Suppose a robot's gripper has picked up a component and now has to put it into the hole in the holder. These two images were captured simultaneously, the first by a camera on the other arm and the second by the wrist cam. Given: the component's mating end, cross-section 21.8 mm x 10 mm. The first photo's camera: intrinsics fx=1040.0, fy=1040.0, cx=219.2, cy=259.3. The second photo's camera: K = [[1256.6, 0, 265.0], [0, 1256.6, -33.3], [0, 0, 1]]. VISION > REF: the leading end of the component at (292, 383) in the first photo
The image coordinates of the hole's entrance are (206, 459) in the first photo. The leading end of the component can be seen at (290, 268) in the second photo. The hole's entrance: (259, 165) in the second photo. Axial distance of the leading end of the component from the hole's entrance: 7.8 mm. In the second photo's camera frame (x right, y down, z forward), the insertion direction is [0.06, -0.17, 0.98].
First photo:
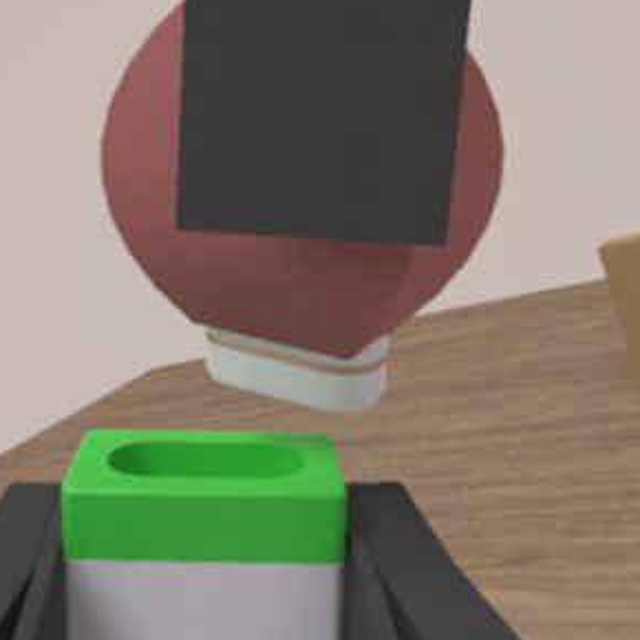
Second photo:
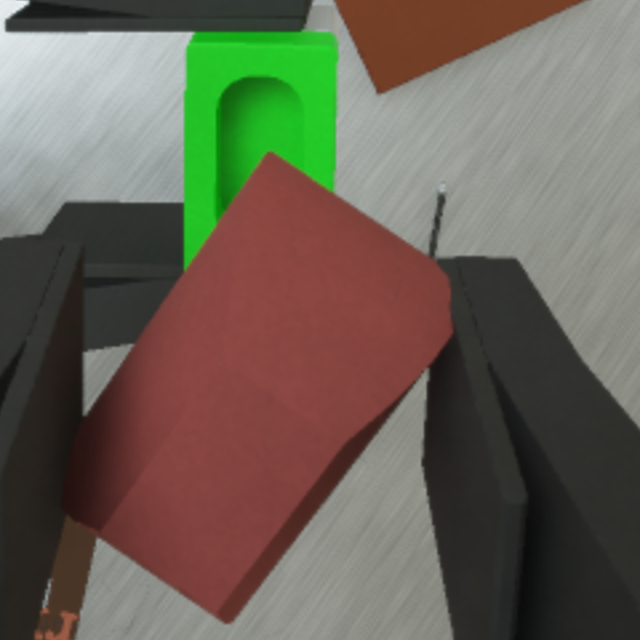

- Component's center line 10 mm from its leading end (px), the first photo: (295, 301)
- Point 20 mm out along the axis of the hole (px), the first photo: (206, 288)
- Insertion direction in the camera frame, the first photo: [0.00, 0.98, 0.19]
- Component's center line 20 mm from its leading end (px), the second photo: (264, 348)
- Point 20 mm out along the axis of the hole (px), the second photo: (247, 225)
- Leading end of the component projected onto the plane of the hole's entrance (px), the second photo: (293, 242)
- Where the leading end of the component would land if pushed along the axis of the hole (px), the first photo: (291, 446)

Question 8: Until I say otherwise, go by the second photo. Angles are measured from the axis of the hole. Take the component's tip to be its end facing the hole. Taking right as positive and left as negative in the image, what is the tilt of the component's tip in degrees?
5°

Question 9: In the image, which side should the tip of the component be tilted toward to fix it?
Left

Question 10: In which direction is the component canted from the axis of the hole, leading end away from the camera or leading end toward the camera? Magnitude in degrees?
Toward, 1°

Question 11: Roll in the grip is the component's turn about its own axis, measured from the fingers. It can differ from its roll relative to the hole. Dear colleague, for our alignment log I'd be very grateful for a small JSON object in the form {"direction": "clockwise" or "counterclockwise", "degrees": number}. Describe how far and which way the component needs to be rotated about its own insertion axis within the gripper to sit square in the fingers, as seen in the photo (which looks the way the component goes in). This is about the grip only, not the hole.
{"direction": "counterclockwise", "degrees": 31}

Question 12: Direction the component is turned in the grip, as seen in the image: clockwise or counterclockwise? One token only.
clockwise

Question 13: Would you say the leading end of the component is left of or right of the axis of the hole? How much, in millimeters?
Right, 5.4 mm

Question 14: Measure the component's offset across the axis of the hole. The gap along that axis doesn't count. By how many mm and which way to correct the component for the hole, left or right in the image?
5.4 mm left

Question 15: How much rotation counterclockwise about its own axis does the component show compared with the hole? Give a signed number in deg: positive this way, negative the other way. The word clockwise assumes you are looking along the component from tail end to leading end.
-32

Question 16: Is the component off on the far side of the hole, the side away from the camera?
Yes

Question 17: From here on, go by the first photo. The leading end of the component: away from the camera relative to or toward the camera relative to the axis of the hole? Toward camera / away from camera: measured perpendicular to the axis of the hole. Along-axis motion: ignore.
Away

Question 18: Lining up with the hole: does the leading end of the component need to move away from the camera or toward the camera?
Toward
